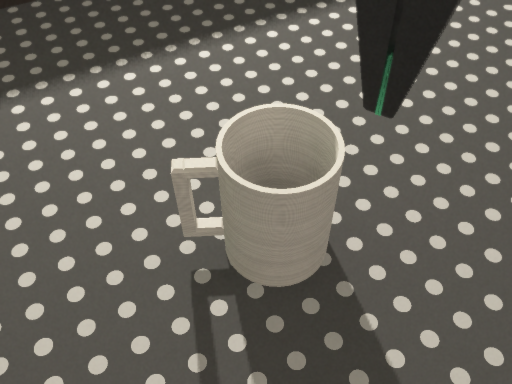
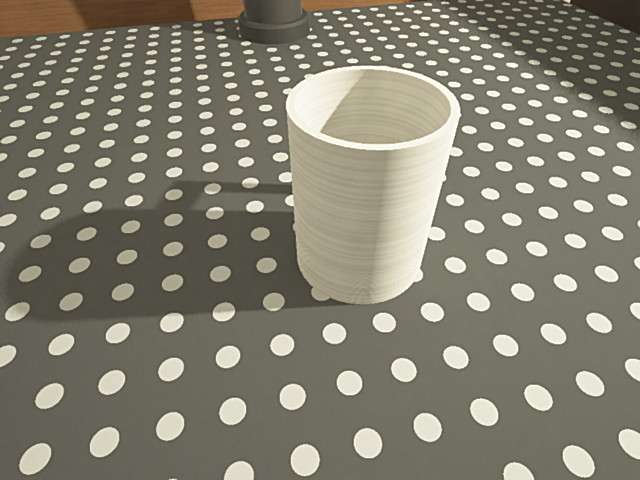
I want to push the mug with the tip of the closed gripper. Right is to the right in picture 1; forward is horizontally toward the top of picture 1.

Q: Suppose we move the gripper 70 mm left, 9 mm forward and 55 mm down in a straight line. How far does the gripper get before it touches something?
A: All the way
